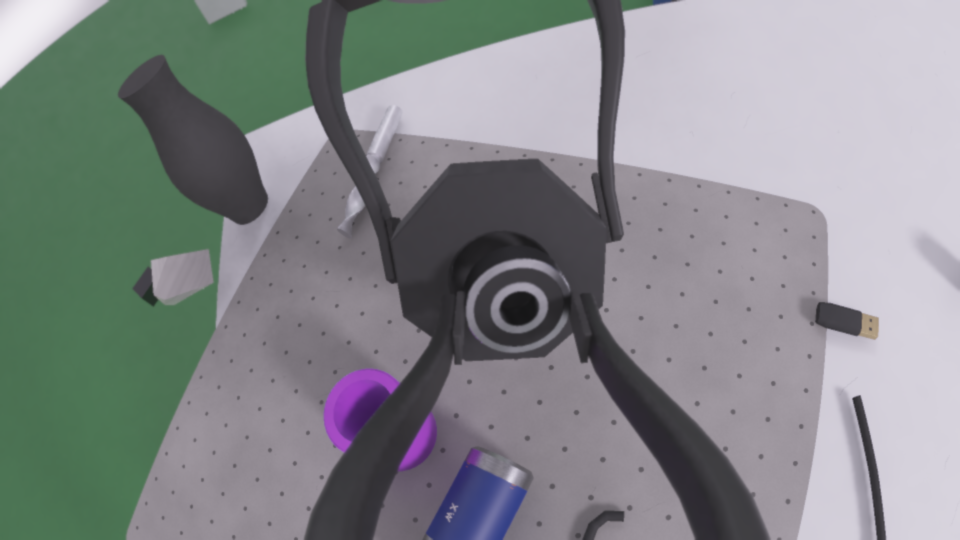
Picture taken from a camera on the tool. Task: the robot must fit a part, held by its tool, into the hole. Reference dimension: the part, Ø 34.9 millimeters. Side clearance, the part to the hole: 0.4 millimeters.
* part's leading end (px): (514,292)
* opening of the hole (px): (501,280)
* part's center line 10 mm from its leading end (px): (518,307)
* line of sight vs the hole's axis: 28 deg
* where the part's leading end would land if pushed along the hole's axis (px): (513,284)
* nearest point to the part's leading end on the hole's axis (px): (502,288)
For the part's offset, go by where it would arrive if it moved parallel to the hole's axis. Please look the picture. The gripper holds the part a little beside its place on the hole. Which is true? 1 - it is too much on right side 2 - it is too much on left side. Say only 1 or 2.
1
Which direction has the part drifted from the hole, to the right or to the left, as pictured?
It has drifted to the right.
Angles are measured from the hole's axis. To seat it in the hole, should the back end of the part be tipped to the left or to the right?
left
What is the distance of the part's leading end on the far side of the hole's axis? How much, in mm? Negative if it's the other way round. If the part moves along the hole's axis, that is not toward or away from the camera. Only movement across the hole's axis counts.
1.8
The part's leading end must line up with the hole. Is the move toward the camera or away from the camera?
toward
